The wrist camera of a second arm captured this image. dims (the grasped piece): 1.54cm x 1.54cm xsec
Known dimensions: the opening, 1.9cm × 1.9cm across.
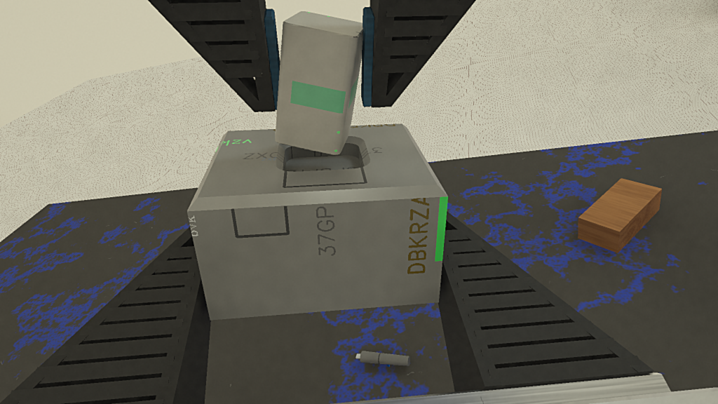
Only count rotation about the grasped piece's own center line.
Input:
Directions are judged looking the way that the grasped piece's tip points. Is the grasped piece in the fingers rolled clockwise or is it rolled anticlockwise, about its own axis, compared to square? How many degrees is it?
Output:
clockwise, 15 degrees
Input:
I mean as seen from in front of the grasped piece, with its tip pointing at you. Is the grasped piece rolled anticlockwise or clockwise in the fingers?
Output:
anticlockwise
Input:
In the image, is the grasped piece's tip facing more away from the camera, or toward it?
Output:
away
